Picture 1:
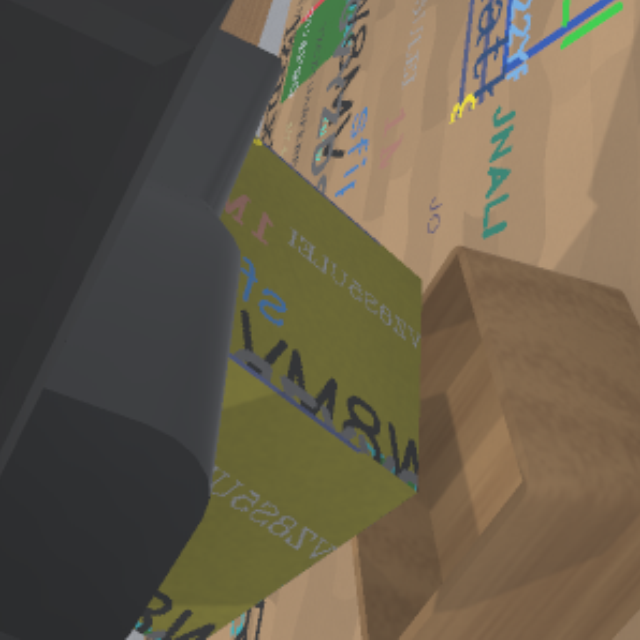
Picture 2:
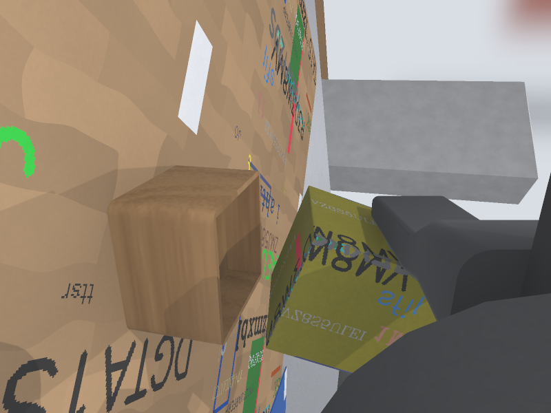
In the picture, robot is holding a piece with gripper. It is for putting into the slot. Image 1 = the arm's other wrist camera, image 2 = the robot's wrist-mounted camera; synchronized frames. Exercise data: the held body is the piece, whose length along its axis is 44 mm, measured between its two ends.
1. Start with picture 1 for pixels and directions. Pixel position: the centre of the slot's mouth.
(417, 447)
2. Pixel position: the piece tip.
(316, 448)
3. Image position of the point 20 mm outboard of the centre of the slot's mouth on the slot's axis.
(230, 419)
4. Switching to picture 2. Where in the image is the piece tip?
(288, 259)
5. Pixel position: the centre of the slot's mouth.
(242, 250)
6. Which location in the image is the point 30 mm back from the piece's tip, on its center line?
(409, 299)
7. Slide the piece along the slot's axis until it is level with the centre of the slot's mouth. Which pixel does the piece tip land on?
(240, 254)
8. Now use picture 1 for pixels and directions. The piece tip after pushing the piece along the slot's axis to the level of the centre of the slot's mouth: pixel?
(420, 463)
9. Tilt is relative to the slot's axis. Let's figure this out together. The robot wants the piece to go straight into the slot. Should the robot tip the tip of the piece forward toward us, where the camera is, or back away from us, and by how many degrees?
Forward toward us, 8 degrees.
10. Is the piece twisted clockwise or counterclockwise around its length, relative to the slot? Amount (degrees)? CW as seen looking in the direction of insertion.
clockwise, 1°
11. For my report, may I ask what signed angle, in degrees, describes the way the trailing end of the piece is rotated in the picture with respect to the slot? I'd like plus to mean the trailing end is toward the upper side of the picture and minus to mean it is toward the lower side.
+22°
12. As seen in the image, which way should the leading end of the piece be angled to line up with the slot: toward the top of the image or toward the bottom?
top
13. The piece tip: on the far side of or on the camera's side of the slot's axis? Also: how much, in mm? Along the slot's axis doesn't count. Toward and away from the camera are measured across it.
camera's side, 1.1 mm
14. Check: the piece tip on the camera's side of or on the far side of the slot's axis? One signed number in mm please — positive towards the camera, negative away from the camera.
1.1
